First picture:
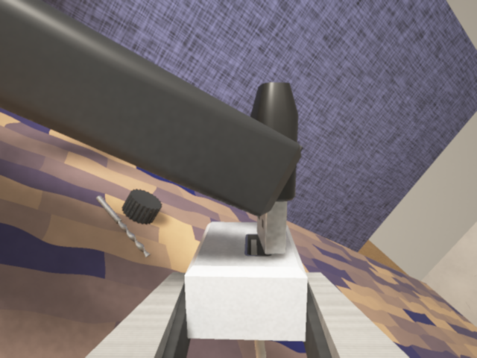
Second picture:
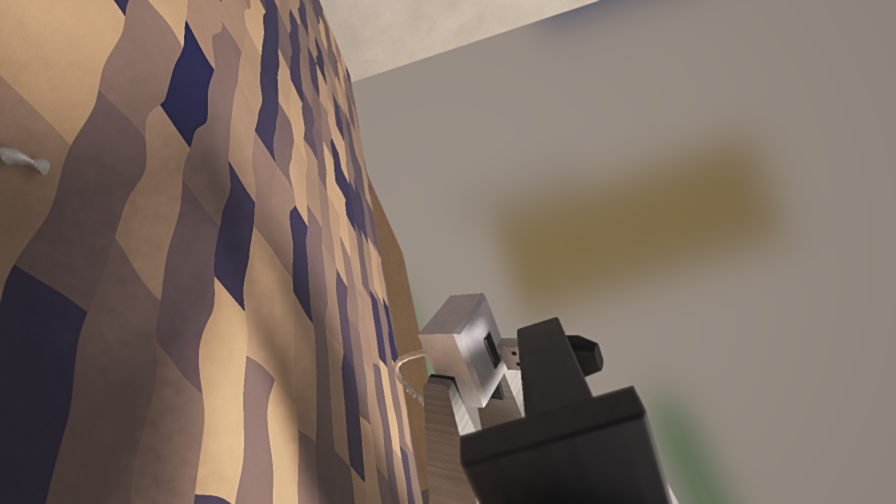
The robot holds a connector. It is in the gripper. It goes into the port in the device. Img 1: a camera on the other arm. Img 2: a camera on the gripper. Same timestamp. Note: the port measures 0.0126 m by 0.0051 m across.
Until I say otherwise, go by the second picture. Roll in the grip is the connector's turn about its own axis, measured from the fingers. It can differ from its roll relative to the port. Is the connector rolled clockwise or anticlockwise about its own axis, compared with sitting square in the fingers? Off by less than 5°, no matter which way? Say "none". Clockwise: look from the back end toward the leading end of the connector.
Anticlockwise
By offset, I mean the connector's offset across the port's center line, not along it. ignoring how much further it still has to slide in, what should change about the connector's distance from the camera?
make it closer
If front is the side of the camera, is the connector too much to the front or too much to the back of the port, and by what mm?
Too much to the back, 4.6 mm.
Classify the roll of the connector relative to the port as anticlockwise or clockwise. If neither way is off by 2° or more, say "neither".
Anticlockwise
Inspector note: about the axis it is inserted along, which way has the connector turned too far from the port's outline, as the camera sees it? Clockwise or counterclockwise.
counterclockwise
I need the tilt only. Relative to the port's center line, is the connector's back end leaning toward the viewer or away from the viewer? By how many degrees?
2° away
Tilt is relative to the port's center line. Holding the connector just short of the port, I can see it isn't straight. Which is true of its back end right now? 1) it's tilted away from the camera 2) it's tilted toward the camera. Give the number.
1
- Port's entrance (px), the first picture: (257, 244)
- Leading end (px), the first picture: (270, 242)
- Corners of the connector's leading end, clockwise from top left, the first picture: (256, 232), (274, 231), (285, 253), (265, 254)
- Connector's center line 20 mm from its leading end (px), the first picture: (271, 157)
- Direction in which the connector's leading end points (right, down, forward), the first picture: [0.01, 0.98, 0.22]
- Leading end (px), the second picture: (504, 354)
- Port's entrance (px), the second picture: (492, 349)
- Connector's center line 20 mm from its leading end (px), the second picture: (556, 355)
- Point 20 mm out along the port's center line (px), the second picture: (543, 349)
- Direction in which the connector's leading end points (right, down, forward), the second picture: [-0.84, 0.07, 0.54]
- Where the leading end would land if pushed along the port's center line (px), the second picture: (498, 354)
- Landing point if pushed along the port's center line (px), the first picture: (269, 251)
